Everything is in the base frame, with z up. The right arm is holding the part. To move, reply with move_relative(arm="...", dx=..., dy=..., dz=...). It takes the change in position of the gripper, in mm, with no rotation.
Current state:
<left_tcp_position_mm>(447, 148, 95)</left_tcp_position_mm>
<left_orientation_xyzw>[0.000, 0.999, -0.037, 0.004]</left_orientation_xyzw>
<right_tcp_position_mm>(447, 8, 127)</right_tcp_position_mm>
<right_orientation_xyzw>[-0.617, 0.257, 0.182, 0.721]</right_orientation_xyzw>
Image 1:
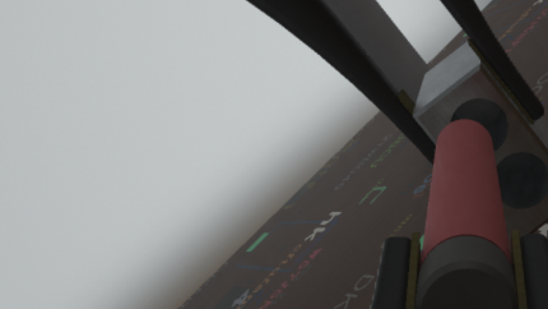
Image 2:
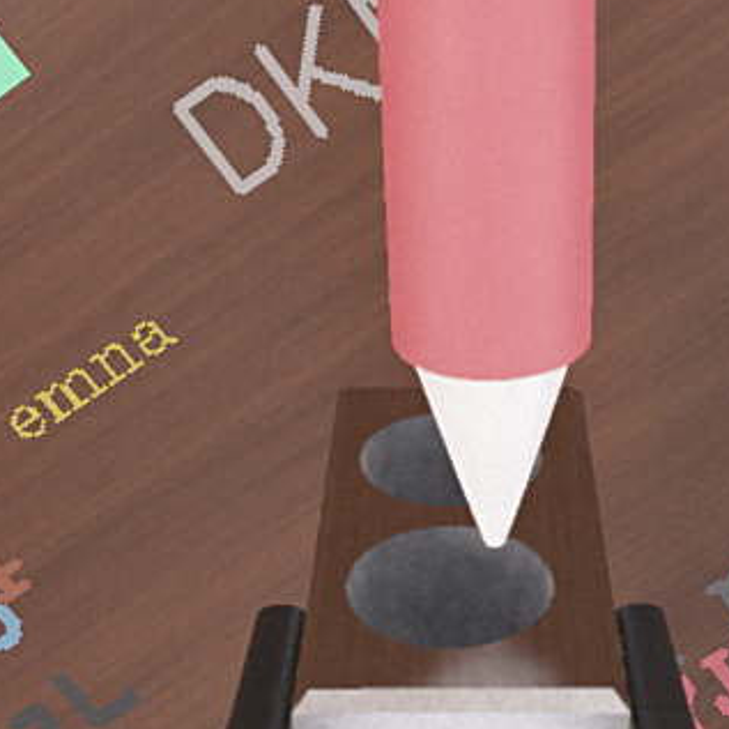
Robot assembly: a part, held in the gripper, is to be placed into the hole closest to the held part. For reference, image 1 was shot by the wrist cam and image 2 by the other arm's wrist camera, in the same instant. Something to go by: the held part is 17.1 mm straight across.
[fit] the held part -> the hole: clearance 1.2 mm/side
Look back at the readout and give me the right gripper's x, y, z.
(447, 8, 127)

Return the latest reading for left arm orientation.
[0.000, 0.999, -0.037, 0.004]
